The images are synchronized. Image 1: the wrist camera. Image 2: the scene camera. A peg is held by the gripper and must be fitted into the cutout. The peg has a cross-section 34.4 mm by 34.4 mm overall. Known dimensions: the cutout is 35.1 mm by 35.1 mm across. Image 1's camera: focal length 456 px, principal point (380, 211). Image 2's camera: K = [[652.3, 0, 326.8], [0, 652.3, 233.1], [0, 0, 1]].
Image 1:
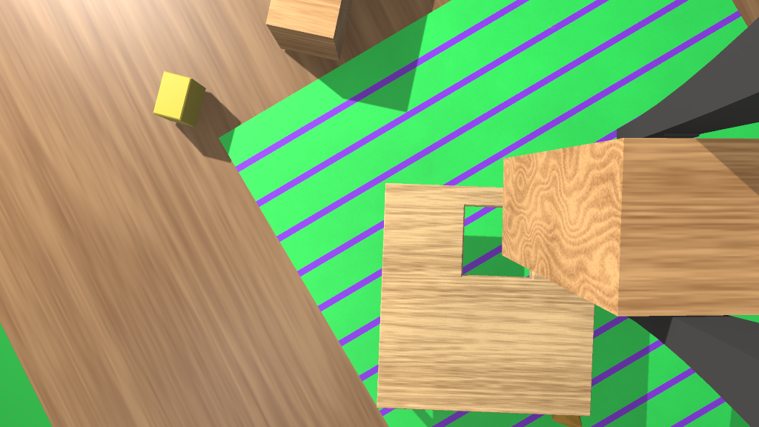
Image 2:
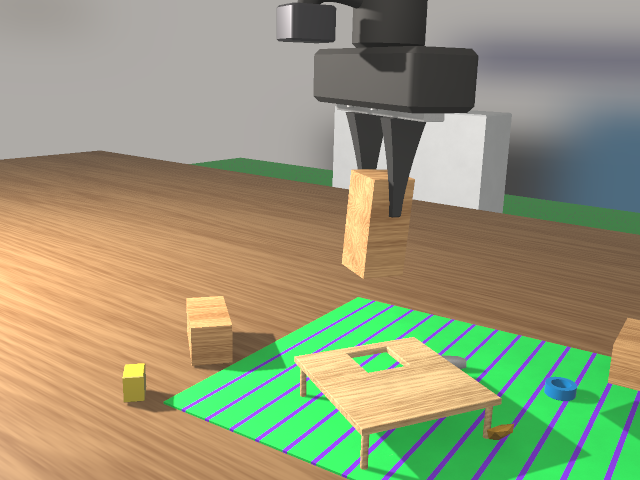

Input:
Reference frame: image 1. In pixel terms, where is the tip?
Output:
(550, 207)

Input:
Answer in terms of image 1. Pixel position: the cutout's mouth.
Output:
(499, 242)

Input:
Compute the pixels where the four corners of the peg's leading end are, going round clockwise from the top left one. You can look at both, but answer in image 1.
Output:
(503, 158), (599, 158), (596, 254), (501, 255)

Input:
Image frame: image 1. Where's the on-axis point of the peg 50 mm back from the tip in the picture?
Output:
(633, 218)

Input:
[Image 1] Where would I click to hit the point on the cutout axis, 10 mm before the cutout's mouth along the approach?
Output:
(504, 243)

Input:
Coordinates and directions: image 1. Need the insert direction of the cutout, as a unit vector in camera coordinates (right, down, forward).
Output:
[0.00, 0.00, 1.00]

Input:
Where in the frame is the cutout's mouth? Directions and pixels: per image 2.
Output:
(378, 359)

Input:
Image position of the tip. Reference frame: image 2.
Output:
(371, 269)

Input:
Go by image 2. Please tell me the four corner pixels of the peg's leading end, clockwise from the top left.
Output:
(341, 263), (379, 260), (402, 275), (363, 279)

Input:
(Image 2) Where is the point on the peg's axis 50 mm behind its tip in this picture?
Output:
(379, 206)

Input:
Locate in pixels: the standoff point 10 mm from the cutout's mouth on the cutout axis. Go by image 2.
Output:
(378, 346)

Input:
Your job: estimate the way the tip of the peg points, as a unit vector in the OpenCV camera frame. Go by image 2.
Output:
[-0.09, 0.96, 0.28]

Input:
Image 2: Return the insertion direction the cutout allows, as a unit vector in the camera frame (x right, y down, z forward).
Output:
[-0.03, 0.97, 0.24]

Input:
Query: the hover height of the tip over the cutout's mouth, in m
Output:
0.067 m

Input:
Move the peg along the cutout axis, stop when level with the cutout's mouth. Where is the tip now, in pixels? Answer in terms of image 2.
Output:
(367, 350)

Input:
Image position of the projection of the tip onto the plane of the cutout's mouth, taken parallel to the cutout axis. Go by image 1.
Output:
(500, 208)

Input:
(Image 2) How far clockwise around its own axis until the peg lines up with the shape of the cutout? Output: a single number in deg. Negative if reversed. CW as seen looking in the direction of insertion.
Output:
2

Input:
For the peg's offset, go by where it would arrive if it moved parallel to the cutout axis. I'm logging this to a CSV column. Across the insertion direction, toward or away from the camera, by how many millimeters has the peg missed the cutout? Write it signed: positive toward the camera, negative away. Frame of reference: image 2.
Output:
-15

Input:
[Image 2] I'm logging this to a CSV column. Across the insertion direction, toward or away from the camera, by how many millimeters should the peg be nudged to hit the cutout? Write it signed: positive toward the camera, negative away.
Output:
15

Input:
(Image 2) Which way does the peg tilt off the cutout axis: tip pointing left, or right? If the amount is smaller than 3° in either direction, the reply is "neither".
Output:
left

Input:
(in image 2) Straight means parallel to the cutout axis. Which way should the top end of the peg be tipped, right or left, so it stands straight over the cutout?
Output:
It should be tipped left.

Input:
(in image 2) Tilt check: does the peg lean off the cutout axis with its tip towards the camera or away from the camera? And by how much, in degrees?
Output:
away, 2°

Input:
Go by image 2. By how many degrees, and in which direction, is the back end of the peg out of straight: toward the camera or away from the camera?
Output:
2°, toward the camera

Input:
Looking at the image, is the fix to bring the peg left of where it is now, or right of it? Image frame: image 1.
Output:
The fix is to bring it left.

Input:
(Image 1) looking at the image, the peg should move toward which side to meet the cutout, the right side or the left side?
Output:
the left side
